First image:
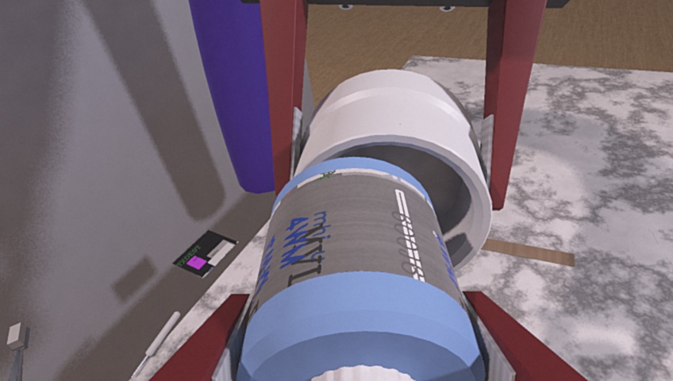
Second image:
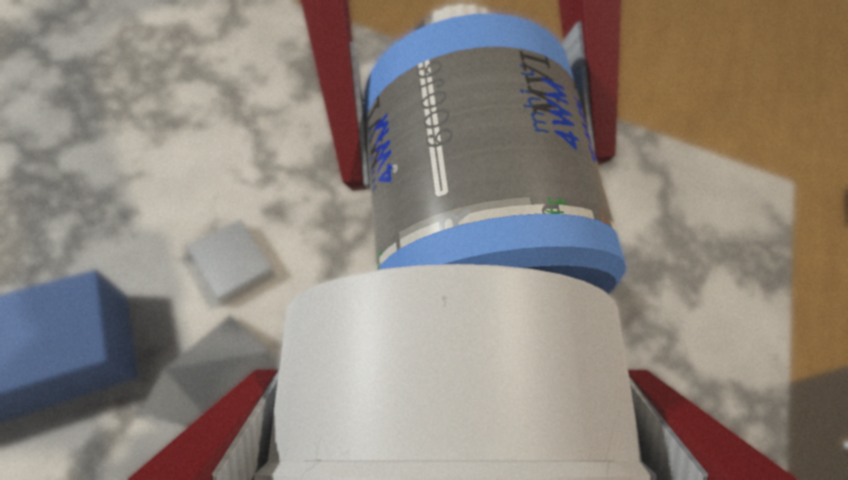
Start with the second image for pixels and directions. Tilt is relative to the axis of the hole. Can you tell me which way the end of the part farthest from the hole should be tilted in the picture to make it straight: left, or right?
Right
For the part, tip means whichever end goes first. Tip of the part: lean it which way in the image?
Left
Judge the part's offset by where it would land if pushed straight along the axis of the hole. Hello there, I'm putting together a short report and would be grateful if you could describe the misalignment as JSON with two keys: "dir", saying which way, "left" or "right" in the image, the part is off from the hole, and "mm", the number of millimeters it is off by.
{"dir": "right", "mm": 8.9}
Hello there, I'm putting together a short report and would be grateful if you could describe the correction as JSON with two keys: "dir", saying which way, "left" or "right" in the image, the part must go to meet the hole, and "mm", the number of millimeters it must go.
{"dir": "left", "mm": 8.9}
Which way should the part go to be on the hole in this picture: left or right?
left
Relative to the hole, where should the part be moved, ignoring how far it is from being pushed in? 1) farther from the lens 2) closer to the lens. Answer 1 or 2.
1
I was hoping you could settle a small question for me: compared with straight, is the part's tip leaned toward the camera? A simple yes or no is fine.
No
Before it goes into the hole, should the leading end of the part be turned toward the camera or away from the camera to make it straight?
toward
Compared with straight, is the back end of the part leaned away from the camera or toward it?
Toward the camera
